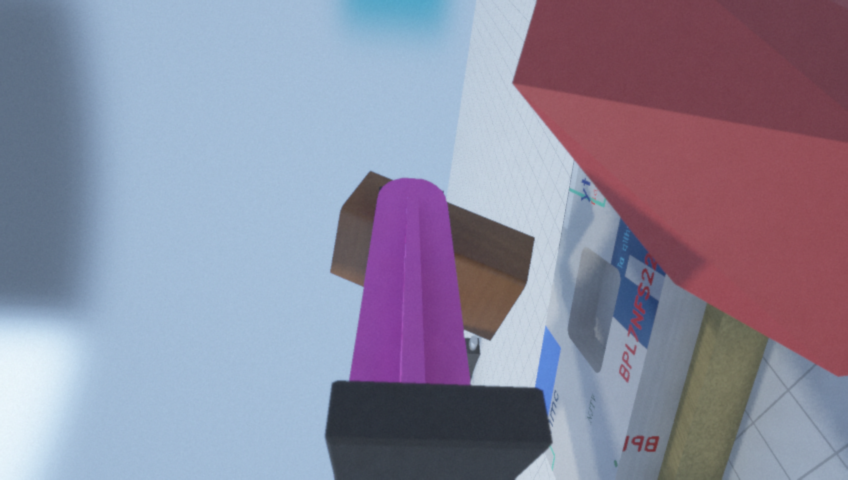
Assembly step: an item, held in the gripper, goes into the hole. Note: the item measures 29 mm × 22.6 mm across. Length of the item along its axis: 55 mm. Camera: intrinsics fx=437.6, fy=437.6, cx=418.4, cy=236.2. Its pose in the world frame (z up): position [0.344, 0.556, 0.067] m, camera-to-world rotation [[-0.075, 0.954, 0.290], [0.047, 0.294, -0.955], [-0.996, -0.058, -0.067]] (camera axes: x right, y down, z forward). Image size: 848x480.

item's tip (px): (512, 289)
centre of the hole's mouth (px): (590, 306)
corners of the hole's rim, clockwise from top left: (583, 243), (622, 272), (599, 377), (566, 333)
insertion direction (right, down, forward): [1.00, 0.06, 0.07]
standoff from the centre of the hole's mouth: 21.6 mm
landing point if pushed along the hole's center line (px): (580, 293)
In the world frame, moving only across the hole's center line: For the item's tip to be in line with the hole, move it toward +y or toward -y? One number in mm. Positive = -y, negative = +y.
-8.0
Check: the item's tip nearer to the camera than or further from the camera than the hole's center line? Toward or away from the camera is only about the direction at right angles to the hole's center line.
further
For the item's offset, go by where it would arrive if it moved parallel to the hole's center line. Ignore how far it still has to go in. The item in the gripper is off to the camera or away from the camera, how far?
Away from the camera, 7.0 mm.
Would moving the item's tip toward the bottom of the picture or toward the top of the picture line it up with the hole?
down
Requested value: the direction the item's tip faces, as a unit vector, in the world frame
[0.27, 0.22, -0.94]
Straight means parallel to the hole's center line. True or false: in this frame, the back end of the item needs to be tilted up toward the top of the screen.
False
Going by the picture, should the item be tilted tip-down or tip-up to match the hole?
tip-up
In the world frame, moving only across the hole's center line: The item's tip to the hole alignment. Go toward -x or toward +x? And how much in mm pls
0.8 mm +x
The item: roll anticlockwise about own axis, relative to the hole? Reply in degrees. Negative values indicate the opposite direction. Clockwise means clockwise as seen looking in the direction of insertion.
-26
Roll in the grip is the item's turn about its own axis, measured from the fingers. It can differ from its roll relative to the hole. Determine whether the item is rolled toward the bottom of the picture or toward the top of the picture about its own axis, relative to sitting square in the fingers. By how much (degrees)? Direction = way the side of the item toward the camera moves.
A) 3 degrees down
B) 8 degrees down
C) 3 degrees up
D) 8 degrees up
D
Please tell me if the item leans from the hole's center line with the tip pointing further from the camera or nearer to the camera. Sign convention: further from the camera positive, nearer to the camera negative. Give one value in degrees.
-5
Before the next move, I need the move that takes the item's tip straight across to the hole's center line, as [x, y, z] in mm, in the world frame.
[0.8, 8.0, 0.0]
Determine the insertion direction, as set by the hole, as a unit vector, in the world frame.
[0.00, 0.00, -1.00]
